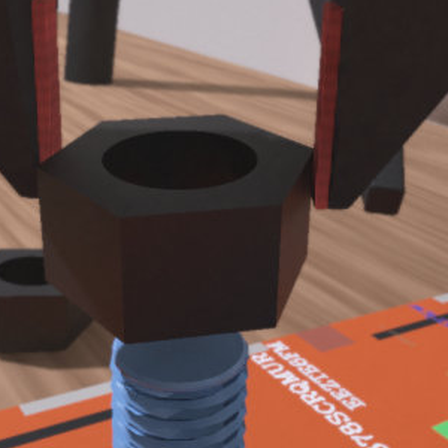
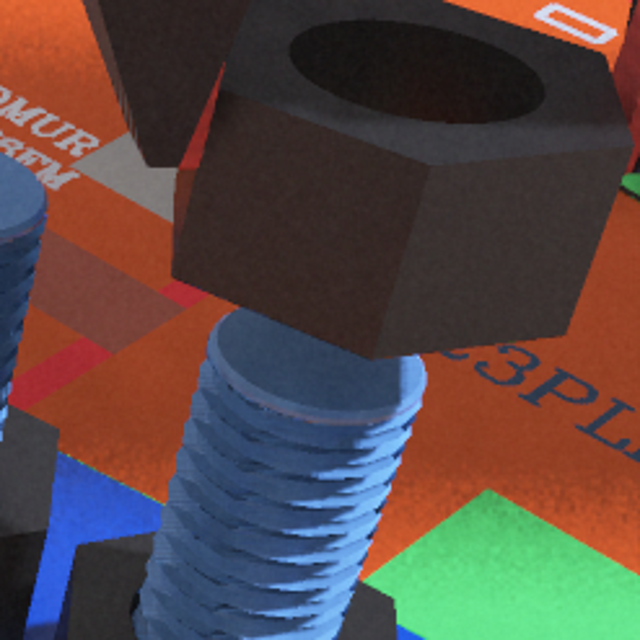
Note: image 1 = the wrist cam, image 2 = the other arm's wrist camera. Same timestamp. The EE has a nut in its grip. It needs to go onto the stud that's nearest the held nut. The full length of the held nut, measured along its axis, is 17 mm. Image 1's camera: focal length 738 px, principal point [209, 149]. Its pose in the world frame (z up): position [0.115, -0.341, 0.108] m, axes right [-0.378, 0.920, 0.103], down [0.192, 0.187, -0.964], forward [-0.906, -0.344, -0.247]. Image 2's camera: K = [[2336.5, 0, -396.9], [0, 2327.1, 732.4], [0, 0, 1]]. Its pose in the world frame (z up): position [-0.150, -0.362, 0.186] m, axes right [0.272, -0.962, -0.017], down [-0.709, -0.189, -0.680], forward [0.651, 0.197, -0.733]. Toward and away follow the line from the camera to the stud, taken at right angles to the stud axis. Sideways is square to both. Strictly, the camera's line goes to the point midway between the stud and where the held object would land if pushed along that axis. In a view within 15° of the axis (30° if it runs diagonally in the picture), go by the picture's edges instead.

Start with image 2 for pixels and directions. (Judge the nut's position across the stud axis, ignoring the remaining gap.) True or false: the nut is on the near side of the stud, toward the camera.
True
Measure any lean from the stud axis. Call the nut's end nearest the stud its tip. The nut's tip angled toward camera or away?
toward
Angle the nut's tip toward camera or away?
away
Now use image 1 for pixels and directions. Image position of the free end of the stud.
[180, 343]
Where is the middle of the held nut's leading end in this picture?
[180, 269]
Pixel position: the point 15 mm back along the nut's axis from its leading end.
[180, 171]
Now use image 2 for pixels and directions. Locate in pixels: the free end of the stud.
[319, 353]
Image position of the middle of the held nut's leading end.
[360, 258]
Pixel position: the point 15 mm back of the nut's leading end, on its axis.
[409, 92]
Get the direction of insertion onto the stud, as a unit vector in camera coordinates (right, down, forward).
[-0.06, 0.74, 0.68]
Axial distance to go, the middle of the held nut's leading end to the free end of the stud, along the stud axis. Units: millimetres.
10.8 mm
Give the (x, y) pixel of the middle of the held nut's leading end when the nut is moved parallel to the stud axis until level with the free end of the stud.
[326, 364]
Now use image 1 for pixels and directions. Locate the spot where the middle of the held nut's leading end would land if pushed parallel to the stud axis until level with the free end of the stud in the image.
[179, 336]
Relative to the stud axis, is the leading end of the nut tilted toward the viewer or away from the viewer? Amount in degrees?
away, 3°
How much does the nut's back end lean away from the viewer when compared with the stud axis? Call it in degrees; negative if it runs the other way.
-3
